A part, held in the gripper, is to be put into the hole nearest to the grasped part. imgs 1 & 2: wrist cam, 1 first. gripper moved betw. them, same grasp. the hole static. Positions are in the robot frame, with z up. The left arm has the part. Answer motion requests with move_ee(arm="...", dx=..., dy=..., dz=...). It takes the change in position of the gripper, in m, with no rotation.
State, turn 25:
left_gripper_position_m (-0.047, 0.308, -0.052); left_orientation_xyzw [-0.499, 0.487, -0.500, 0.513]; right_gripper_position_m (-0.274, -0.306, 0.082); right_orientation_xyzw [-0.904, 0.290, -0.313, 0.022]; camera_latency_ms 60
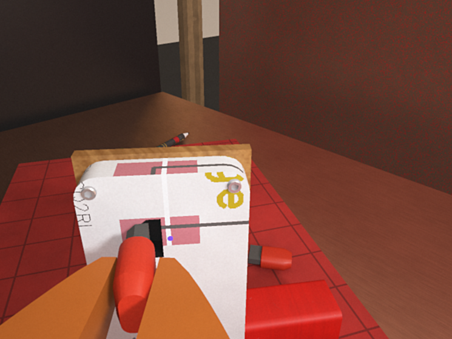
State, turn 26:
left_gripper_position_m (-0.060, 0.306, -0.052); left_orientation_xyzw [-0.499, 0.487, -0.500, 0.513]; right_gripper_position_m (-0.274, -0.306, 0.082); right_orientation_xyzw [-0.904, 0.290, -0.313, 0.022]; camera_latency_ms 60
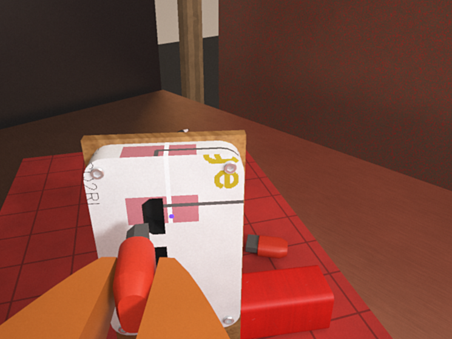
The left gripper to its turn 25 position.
move_ee(arm="left", dx=0.013, dy=0.002, dz=0.000)
